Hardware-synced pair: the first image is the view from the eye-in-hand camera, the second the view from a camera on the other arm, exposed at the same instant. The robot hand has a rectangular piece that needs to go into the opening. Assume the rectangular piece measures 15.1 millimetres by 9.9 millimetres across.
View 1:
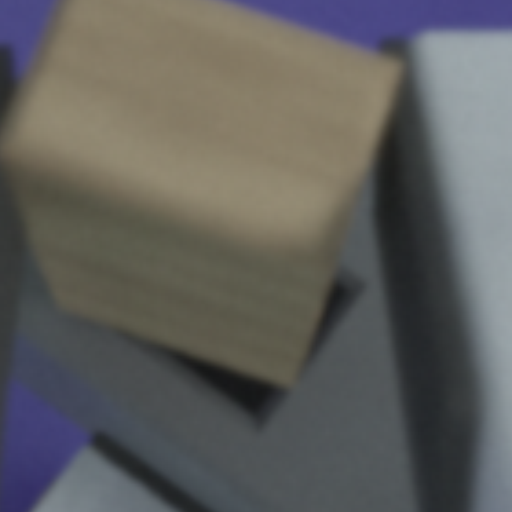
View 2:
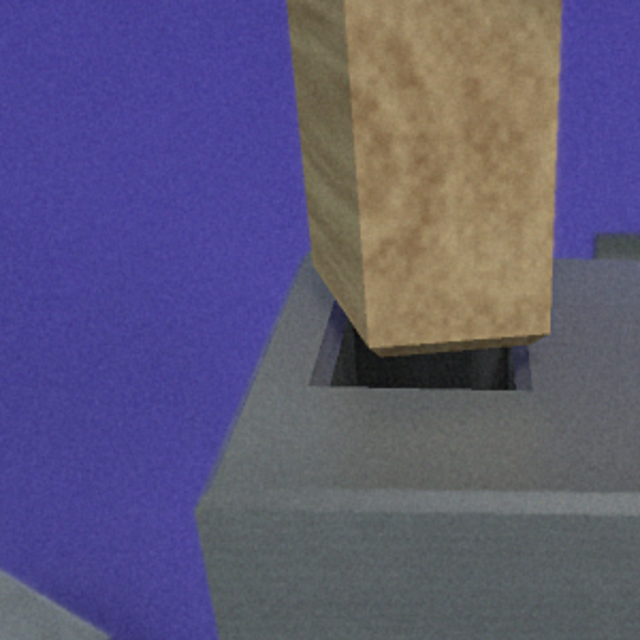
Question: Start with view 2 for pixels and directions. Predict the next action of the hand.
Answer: Turn the rectangular piece 17° clockwise, as seen from its tail end. Then slide it straight in.

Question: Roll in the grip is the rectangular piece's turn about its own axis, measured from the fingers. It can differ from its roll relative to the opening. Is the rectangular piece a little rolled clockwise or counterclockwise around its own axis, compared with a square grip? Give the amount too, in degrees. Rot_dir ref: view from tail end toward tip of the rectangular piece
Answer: 21° clockwise

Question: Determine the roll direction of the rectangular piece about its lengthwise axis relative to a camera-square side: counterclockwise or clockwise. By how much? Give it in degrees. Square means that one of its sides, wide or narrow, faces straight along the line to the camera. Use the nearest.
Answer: 15° counterclockwise
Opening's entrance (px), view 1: x=204, y=279
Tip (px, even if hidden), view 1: x=203, y=275
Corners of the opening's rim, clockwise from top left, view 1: x=156, y=145, x=350, y=286, x=254, y=417, x=56, y=271
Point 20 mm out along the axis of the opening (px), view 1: x=203, y=205
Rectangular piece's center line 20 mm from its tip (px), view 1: x=202, y=200
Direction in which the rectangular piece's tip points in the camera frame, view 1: [-0.10, 0.27, 0.96]
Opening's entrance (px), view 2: x=426, y=334
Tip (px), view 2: x=424, y=311
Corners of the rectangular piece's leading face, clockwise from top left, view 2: x=329, y=281, x=460, y=273, x=531, y=344, x=381, y=357
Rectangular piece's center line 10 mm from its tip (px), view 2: x=416, y=110
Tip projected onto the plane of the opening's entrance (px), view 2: x=425, y=334
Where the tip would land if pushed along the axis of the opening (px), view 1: x=204, y=279
